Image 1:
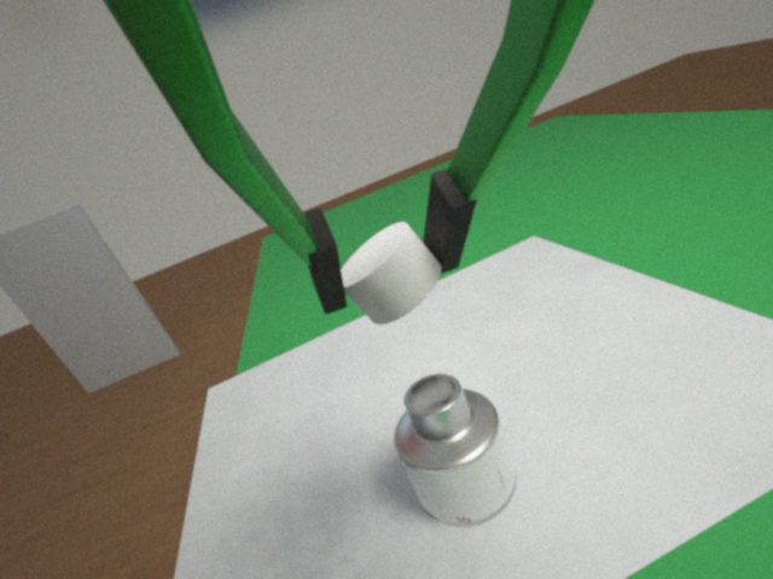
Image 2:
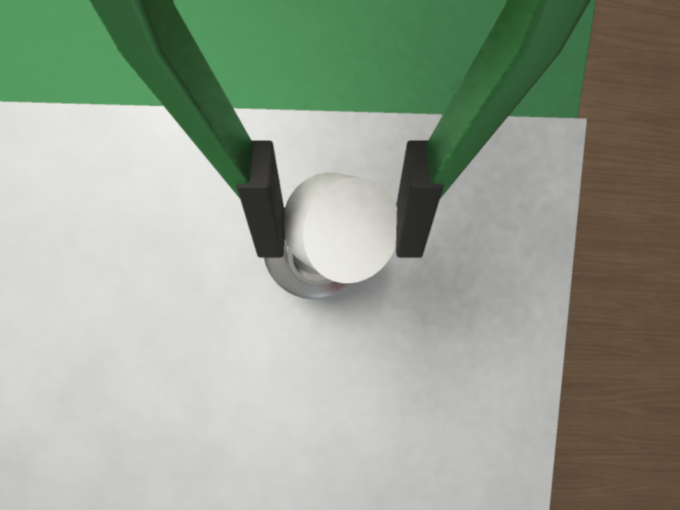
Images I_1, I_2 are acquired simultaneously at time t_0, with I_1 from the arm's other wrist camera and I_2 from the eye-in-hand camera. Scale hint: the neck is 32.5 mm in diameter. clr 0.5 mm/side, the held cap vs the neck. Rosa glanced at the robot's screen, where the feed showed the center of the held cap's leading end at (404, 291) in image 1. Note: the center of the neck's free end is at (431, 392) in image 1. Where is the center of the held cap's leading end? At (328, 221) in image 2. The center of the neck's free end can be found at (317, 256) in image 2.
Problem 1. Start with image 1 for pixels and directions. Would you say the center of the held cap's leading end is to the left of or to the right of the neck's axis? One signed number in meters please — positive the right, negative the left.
0.005

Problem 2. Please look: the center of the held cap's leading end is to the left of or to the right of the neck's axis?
Right

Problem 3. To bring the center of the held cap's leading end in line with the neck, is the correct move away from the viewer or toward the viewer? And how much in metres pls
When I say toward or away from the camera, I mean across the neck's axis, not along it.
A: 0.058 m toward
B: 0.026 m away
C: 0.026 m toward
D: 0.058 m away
B

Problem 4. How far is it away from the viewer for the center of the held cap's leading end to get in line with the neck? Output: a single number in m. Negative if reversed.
0.026

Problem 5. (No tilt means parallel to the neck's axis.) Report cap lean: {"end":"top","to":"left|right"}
{"end":"top","to":"left"}
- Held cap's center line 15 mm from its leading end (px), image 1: (382, 266)
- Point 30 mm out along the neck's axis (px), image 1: (414, 348)
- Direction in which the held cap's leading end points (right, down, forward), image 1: [0.63, 0.69, 0.37]
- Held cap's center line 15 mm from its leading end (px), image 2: (345, 227)
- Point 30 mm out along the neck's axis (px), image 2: (321, 267)
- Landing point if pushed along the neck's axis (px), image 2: (316, 207)
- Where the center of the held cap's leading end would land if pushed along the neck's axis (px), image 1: (453, 421)
